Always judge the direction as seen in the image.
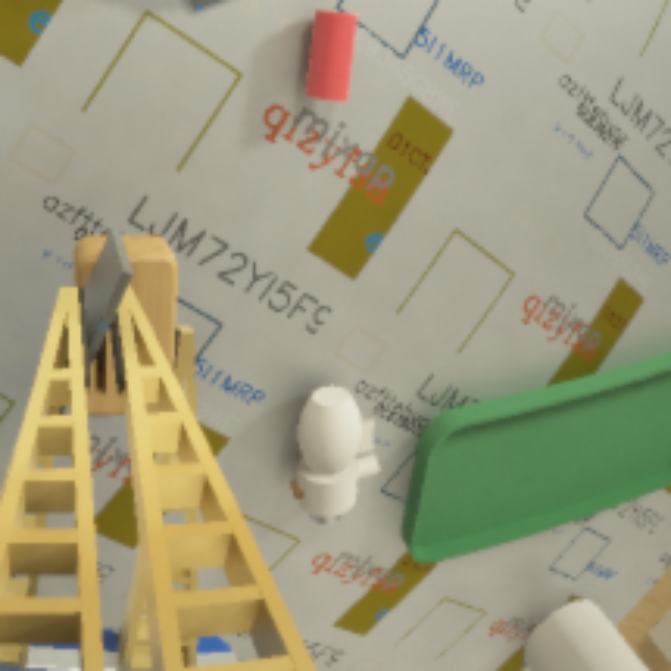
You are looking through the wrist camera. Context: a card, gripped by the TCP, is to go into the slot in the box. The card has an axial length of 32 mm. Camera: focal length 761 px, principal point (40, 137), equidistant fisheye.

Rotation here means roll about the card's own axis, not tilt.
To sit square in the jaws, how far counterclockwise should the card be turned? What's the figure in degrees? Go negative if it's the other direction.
23
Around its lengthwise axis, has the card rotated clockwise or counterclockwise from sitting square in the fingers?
clockwise
